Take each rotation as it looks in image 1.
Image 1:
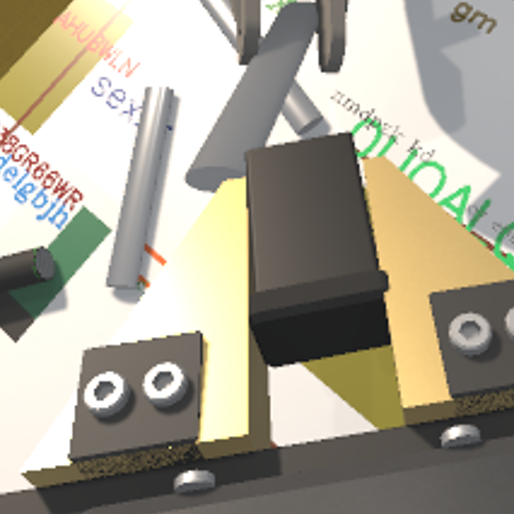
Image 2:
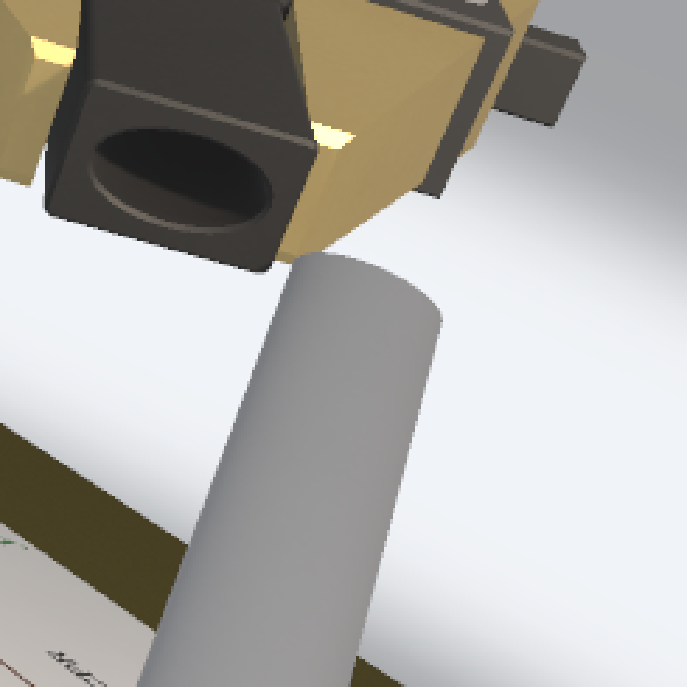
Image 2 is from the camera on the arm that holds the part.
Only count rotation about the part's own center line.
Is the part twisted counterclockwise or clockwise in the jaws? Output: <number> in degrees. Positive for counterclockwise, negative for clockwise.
+17.9

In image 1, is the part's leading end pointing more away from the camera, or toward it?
Toward

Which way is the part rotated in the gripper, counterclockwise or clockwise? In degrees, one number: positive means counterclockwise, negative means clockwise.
+17.9
